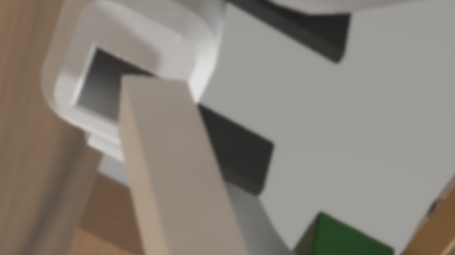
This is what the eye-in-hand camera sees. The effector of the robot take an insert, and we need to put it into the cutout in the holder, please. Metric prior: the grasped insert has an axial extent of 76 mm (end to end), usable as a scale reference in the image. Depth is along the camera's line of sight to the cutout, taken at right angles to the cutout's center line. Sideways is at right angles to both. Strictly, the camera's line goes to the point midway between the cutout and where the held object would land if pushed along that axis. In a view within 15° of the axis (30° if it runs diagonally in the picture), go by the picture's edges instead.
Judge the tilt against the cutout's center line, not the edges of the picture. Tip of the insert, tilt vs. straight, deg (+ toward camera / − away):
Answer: -7°
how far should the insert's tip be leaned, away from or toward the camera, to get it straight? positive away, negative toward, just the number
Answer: -7°
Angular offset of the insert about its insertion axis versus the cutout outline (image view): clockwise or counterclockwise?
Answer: counterclockwise
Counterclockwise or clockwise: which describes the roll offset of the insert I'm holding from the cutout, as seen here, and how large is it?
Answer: Counterclockwise, 14°.
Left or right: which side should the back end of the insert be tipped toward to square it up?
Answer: Left
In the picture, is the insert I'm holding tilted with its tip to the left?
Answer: Yes
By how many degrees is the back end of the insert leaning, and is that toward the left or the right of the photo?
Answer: 16°, toward the right.
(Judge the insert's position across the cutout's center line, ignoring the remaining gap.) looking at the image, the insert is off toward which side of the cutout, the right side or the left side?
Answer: the right side
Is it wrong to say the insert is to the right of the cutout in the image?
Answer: No
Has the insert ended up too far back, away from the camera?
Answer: No
